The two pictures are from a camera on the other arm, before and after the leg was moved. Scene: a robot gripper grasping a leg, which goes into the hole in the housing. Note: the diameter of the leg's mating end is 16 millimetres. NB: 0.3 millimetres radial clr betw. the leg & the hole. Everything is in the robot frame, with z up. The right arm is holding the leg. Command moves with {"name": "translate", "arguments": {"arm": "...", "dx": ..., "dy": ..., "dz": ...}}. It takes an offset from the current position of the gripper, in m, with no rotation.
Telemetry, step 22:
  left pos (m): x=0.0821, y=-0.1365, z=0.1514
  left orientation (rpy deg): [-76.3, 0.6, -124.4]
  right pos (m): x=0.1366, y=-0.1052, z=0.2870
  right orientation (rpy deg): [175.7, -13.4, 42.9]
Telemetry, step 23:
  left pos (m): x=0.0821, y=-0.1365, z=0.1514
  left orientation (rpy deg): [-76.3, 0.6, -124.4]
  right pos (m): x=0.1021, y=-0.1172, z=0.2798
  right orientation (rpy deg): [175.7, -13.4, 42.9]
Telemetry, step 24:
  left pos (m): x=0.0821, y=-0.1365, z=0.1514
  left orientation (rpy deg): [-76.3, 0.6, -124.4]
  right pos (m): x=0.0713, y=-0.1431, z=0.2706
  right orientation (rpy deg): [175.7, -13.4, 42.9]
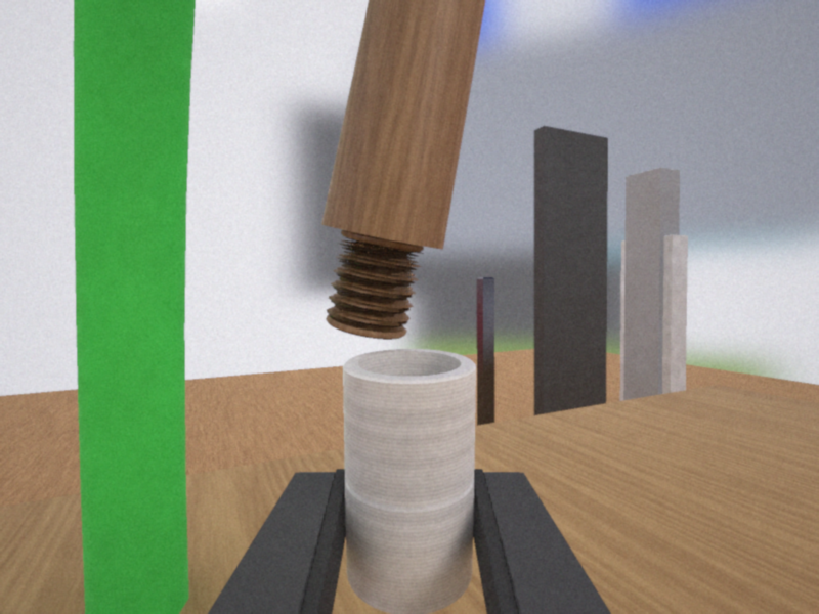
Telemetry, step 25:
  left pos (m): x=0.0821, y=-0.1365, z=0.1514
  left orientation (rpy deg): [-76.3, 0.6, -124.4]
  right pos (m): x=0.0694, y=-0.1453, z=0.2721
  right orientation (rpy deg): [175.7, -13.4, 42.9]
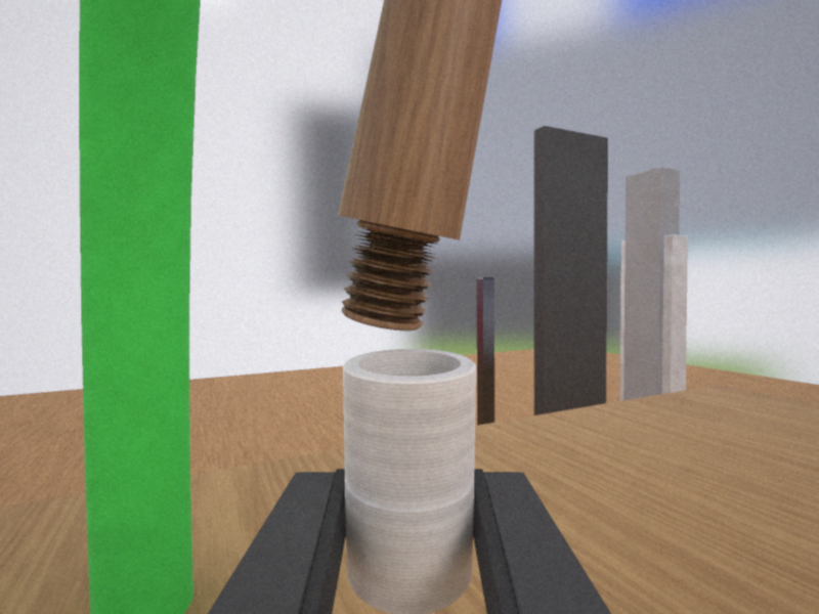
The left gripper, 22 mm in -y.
{"name": "translate", "arguments": {"arm": "left", "dx": 0.0000, "dy": -0.0220, "dz": 0.0000}}
